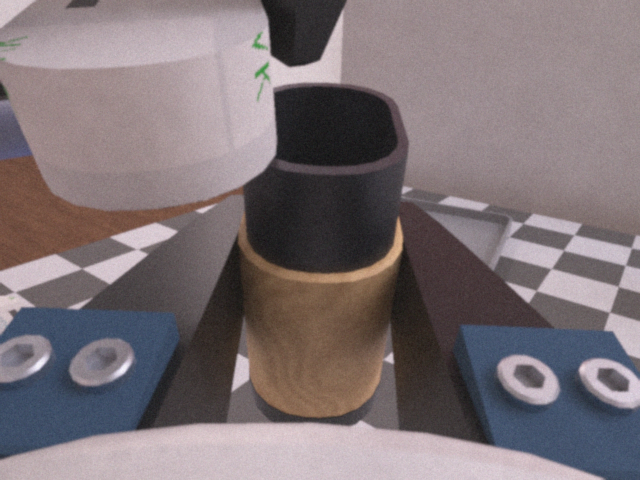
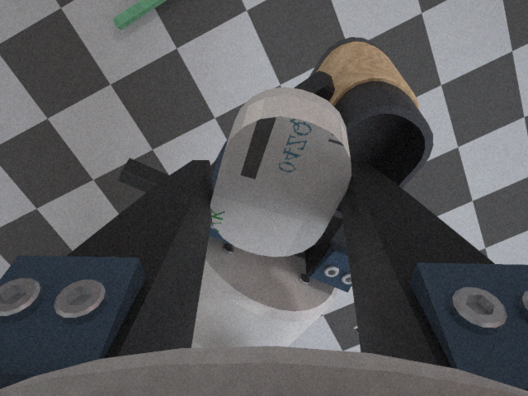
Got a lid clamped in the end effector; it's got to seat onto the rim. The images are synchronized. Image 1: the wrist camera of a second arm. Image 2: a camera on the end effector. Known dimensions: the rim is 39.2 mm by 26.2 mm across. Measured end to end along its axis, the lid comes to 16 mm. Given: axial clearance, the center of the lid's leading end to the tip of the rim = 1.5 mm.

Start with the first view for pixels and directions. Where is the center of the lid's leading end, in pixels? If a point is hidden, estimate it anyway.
(169, 127)
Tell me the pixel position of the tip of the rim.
(325, 119)
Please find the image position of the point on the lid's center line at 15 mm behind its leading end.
(144, 20)
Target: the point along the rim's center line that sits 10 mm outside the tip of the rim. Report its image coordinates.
(327, 57)
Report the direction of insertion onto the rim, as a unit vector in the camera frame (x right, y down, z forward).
[-0.03, 0.81, 0.59]
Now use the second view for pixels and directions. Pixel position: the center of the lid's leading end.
(280, 161)
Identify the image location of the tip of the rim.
(367, 168)
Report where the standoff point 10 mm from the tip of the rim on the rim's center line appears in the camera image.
(374, 188)
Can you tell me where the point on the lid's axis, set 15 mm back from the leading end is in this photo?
(276, 193)
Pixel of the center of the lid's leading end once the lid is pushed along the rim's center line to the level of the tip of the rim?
(280, 158)
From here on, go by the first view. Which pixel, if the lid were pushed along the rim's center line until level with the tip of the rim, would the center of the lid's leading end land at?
(170, 136)
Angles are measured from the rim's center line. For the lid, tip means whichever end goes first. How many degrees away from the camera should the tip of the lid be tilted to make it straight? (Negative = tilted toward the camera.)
-3°
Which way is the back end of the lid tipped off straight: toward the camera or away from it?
The back end is tipped toward the camera.
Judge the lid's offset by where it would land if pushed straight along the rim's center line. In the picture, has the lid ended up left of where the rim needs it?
Yes
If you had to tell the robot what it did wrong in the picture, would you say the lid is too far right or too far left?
I'd say it's too far left.
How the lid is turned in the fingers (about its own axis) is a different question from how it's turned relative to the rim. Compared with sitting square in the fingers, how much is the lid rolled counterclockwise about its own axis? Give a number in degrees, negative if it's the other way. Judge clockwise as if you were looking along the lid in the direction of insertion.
-17
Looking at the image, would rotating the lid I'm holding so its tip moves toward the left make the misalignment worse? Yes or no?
No
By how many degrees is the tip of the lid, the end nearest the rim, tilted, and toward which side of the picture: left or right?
3° to the right
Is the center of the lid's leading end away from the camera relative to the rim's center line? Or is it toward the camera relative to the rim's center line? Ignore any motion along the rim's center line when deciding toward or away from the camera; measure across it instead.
Toward
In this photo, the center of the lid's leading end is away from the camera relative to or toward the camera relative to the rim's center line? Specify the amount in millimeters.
Toward, 5.6 mm
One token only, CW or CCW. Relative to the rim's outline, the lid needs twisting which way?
CW
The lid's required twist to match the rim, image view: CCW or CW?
CW
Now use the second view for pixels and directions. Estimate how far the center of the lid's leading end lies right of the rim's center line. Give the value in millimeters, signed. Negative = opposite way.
-23.8
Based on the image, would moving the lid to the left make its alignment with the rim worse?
Yes
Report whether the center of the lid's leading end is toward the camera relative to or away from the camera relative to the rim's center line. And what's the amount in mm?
Toward, 8.5 mm
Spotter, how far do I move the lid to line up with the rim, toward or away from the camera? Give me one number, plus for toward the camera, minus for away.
-8.5 mm
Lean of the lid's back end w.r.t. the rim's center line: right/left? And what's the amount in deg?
Left, 4°
